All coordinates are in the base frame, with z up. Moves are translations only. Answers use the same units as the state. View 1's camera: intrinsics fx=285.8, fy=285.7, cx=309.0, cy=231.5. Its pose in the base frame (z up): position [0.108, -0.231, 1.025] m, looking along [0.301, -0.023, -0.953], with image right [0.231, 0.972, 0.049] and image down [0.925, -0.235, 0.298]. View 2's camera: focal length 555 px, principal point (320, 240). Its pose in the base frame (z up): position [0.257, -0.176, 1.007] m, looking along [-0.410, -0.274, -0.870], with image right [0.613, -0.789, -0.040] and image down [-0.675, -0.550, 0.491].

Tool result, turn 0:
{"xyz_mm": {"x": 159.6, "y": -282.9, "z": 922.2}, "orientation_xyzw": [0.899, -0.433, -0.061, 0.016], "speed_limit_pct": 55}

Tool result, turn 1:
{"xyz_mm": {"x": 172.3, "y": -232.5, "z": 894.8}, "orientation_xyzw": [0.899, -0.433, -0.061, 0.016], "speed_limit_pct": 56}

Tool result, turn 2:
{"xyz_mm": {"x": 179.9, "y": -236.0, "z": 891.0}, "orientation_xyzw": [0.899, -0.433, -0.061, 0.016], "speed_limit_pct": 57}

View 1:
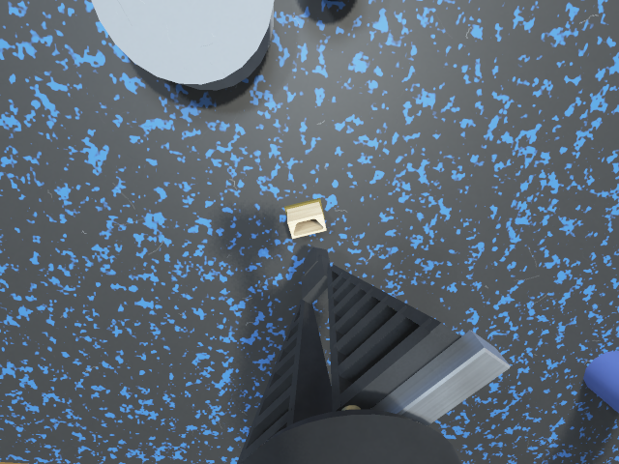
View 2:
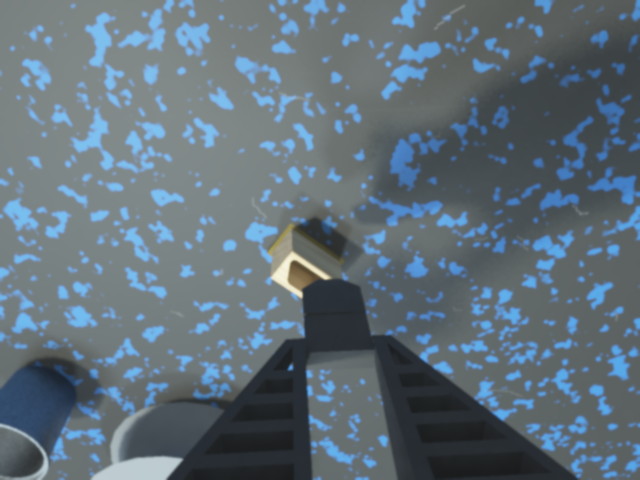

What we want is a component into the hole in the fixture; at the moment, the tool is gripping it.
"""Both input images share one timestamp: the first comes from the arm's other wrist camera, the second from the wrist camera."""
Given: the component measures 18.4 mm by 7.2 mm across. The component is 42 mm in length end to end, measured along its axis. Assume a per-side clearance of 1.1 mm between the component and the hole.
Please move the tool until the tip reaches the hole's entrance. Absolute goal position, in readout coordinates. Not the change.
{"x": 167.7, "y": -235.8, "z": 877.3}
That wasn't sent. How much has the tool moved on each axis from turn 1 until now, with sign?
{"x": 7.6, "y": -3.5, "z": -3.8}
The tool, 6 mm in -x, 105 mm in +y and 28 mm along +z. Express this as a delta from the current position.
{"x": -6.0, "y": 105.0, "z": 28.0}
